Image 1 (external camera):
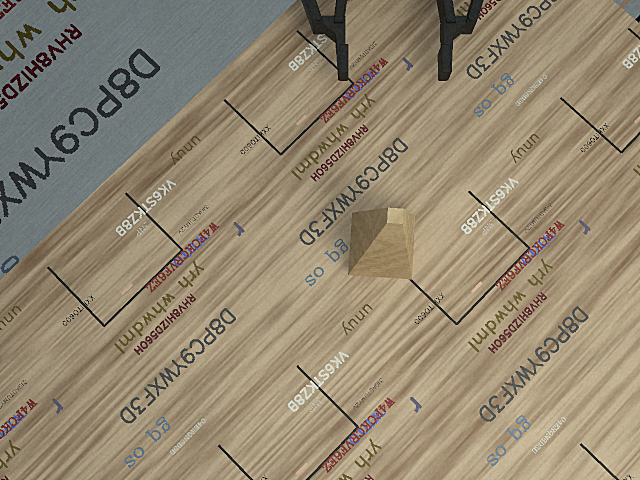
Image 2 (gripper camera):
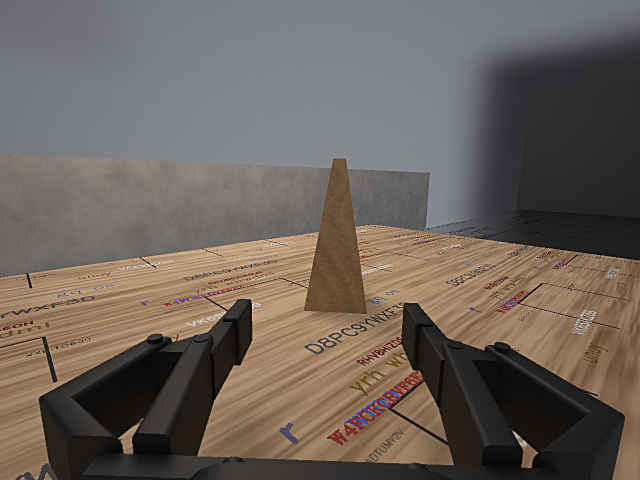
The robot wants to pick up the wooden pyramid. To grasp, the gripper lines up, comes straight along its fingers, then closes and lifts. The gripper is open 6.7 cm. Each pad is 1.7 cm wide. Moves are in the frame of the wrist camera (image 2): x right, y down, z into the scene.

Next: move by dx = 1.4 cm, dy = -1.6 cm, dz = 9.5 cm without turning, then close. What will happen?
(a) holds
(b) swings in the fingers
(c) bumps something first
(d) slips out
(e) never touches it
e

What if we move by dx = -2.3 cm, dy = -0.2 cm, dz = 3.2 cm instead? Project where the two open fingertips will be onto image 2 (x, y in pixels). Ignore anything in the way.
(222, 302) and (344, 304)

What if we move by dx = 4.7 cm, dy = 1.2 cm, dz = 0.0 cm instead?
(356, 347) and (507, 351)

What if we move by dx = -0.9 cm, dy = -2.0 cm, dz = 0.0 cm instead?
(233, 276) and (382, 279)

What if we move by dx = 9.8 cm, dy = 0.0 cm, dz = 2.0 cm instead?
(451, 310) and (585, 313)
